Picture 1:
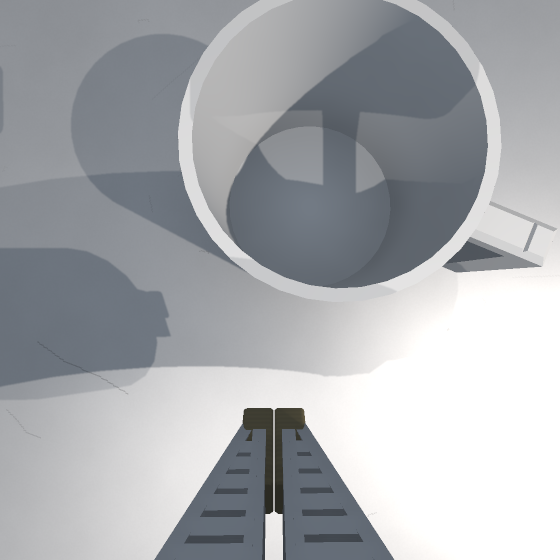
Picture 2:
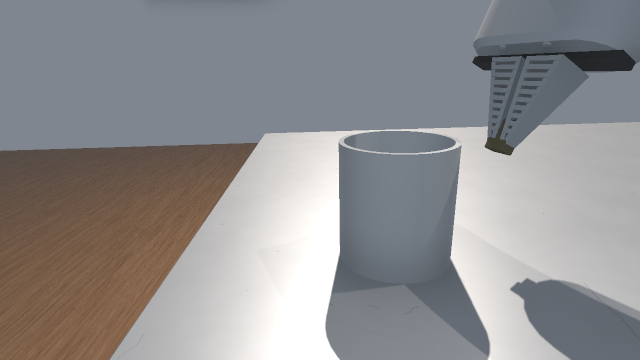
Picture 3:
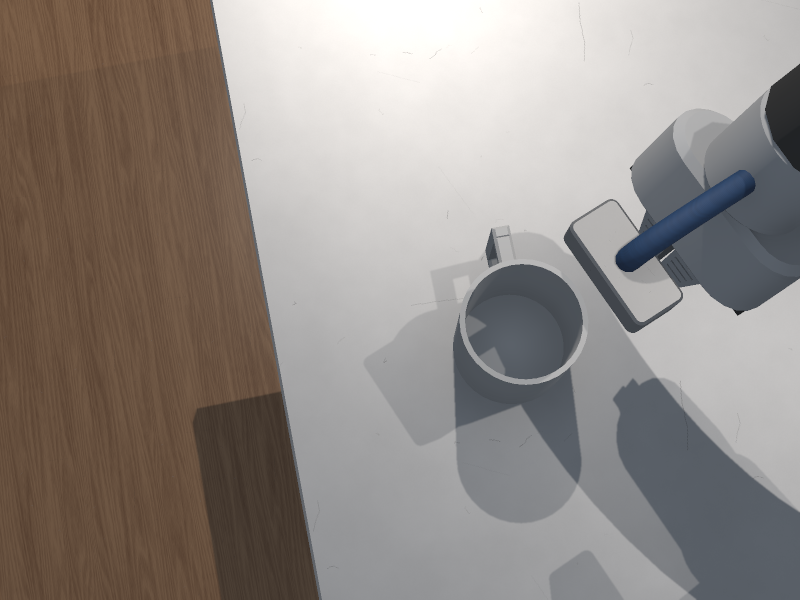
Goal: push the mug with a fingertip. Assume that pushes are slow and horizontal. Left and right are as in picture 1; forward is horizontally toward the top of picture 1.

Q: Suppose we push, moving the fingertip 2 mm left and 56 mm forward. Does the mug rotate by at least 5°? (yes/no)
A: yes

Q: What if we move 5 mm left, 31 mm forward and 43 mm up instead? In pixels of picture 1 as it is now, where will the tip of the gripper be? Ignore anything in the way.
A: (246, 329)
